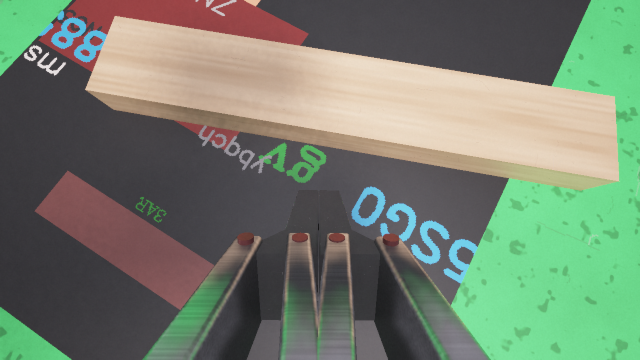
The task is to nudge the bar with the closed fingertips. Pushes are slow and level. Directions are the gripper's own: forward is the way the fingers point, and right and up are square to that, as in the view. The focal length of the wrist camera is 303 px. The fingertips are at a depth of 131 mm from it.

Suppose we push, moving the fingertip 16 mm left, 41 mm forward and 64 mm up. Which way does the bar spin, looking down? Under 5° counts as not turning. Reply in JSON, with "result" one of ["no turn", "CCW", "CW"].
{"result": "CW"}

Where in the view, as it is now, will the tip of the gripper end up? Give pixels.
(287, 59)

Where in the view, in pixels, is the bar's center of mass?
(348, 103)
